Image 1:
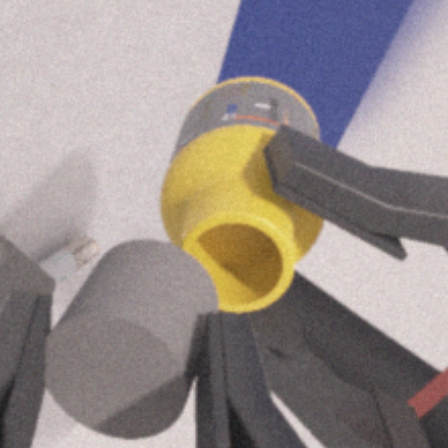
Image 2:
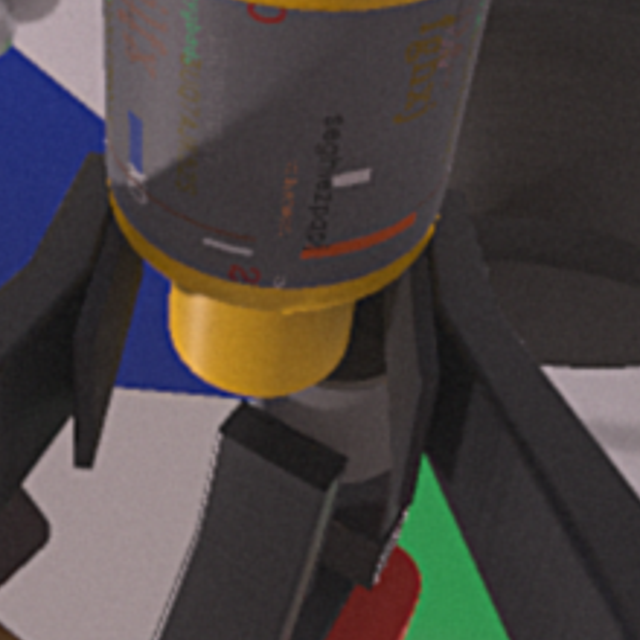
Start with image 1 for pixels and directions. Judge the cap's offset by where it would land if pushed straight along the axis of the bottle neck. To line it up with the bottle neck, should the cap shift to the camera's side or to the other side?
the camera's side
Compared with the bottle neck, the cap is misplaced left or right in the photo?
Left
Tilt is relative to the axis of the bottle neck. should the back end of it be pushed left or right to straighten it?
right
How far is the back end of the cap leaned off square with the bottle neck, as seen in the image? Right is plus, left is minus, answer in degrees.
-7°
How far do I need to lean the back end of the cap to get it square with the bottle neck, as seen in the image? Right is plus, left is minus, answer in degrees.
7°
